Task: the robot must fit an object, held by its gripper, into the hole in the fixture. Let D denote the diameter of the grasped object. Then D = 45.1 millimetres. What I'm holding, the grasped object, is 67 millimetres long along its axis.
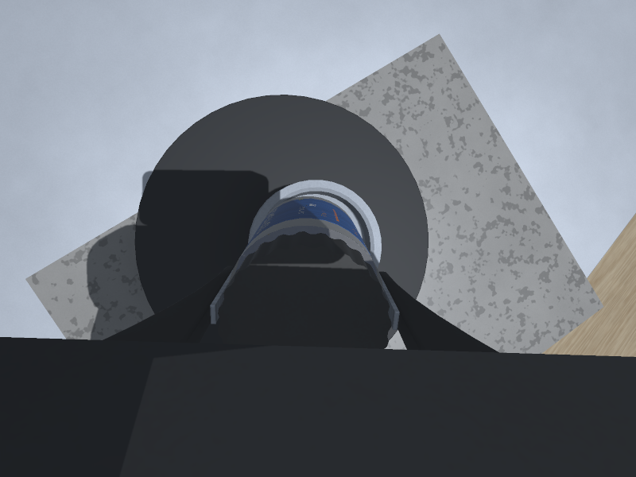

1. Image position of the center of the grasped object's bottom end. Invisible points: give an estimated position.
(308, 245)
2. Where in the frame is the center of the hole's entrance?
(317, 245)
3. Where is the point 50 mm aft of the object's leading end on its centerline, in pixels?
(306, 296)
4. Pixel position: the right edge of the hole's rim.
(371, 245)
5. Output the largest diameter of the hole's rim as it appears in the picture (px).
111 px
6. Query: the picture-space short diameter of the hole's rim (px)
109 px
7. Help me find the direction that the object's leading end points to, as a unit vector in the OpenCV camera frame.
[-0.01, -0.27, 0.96]
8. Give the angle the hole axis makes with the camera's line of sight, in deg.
6 deg
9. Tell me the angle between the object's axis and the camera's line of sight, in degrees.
17 deg
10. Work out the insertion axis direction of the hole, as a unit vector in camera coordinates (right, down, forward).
[-0.11, 0.02, 0.99]
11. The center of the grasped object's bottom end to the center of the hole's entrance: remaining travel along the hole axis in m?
Unclear when looking along the axis: roughly 0.004 to 0.021 m. A side view would settle it.
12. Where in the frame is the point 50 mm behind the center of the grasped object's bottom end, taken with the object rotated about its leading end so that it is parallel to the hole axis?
(322, 246)
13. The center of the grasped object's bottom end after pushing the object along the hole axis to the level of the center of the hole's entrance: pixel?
(305, 245)
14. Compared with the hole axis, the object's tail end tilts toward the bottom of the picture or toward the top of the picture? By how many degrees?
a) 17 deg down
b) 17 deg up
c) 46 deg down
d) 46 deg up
a
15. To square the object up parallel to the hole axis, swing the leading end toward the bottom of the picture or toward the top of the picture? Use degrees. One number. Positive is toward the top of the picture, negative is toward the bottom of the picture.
-17
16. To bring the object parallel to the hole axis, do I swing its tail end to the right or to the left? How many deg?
Right, 5 deg
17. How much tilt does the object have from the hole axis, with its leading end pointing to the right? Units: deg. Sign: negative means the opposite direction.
+5
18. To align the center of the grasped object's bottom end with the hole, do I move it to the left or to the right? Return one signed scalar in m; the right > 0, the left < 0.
+0.006
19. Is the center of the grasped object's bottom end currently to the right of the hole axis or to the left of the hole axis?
Left
